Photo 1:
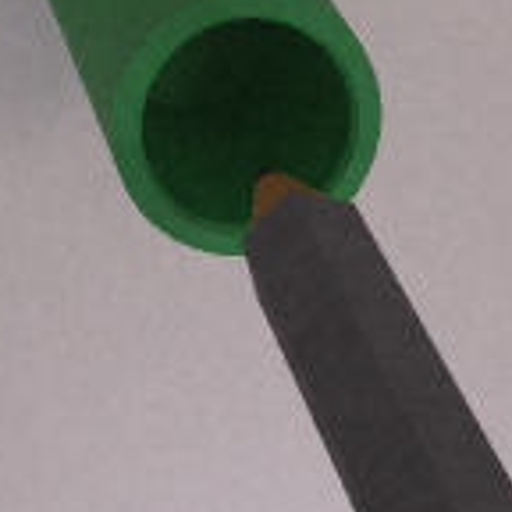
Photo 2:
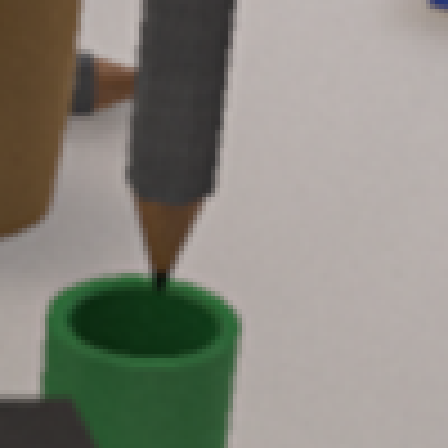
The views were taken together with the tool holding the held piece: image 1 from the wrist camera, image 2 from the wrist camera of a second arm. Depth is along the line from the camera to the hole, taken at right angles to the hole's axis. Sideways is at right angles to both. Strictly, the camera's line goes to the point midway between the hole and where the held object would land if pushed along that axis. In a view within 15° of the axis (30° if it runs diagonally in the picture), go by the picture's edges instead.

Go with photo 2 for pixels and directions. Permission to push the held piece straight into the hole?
Yes. It's lined up and straight, so guide it straight in.
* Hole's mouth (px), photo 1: [249, 129]
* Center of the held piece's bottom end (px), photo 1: [264, 171]
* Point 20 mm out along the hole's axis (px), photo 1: [313, 251]
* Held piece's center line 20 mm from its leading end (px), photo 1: [328, 297]
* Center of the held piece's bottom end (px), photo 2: [159, 290]
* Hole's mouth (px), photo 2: [143, 319]
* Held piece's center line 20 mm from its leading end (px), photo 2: [175, 130]
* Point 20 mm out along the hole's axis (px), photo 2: [158, 160]
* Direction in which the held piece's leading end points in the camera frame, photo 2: [0.01, 0.83, 0.56]
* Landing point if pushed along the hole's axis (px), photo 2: [156, 314]
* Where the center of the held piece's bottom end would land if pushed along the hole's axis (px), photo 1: [255, 153]
